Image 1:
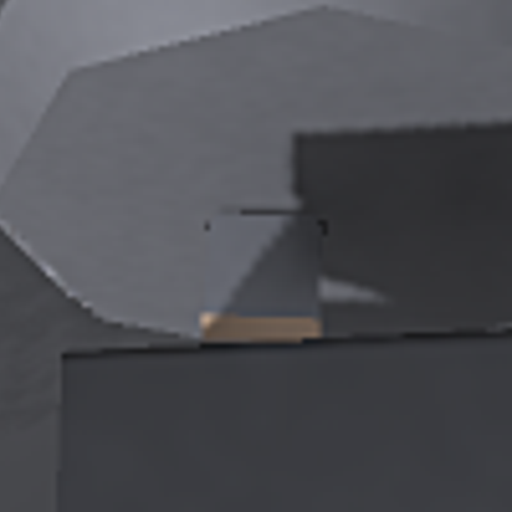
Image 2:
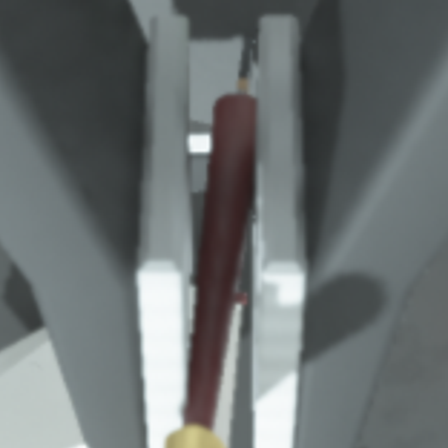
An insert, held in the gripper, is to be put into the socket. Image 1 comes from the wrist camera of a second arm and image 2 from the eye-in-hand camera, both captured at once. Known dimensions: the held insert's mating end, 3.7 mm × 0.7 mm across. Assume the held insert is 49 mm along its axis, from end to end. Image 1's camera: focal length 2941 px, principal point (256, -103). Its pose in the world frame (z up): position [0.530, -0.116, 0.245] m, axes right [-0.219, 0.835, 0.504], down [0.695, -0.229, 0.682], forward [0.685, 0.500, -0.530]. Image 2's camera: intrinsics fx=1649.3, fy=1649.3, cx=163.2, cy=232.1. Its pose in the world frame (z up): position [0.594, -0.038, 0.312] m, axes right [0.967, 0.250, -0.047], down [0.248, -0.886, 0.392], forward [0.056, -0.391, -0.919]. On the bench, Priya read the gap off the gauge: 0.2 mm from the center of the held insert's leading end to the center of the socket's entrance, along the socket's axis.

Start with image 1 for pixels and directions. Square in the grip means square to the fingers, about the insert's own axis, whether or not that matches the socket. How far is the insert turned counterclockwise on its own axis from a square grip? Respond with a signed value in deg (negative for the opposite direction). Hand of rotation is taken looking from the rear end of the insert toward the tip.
0
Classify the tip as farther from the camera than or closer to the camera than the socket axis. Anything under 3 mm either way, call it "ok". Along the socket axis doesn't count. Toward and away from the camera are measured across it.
ok
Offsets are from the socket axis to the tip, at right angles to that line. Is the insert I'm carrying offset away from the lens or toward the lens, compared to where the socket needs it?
It's offset toward the lens.
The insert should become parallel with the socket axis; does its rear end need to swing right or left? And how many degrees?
2° right
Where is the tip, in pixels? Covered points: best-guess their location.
(266, 220)
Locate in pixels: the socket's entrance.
(266, 229)
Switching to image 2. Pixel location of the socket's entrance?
(263, 48)
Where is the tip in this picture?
(248, 51)
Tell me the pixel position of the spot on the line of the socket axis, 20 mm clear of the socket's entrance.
(266, 284)
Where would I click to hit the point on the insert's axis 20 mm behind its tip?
(215, 292)
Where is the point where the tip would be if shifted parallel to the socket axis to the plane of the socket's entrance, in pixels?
(248, 48)
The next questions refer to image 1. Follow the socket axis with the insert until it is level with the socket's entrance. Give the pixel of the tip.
(266, 213)
